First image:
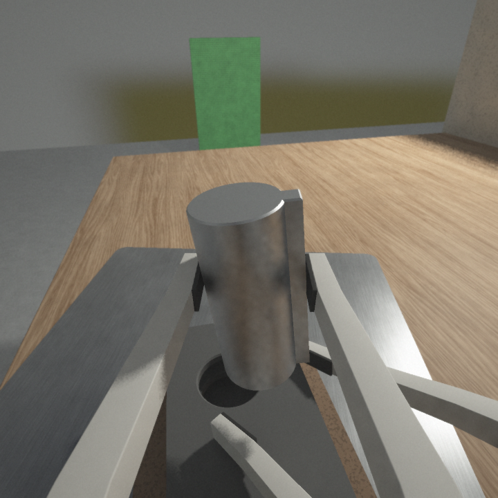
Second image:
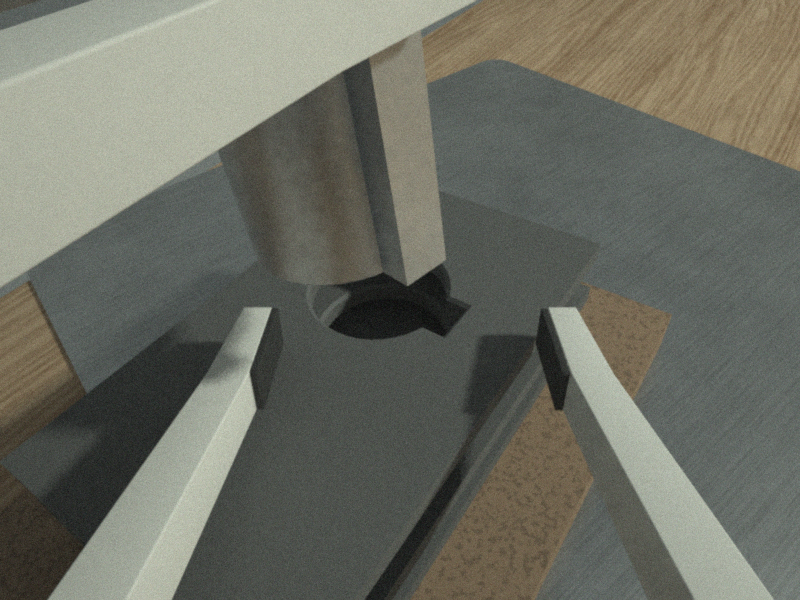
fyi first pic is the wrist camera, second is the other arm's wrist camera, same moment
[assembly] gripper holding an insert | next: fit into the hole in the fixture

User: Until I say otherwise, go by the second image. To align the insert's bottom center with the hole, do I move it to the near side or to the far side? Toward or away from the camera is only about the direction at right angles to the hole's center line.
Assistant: far side
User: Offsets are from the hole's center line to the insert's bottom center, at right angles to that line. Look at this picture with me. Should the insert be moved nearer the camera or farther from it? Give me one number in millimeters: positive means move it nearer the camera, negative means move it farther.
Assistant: -27 mm
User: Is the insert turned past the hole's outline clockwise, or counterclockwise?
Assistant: clockwise
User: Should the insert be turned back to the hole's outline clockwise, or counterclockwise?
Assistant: counterclockwise
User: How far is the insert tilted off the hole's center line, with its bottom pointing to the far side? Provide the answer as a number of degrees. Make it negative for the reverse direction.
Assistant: -4.2
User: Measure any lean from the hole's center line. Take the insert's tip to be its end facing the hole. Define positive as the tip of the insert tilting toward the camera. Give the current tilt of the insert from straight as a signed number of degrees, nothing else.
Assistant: 4.2
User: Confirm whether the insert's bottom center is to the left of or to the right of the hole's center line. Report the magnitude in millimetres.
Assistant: 6 mm left
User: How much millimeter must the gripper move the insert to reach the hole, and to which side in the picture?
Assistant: 6 mm to the right
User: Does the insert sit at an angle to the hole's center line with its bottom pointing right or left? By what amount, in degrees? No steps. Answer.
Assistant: 4.5 degrees right
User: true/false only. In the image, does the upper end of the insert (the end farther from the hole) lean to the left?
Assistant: true
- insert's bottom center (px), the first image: [260, 359]
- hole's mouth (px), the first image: [229, 377]
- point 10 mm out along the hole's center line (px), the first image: [228, 366]
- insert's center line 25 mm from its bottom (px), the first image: [254, 322]
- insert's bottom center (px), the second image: [344, 230]
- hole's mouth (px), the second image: [378, 286]
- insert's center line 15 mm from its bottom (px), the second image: [328, 161]
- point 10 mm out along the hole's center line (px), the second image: [375, 258]
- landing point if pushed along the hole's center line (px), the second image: [364, 362]
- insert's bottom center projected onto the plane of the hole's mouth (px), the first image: [260, 409]
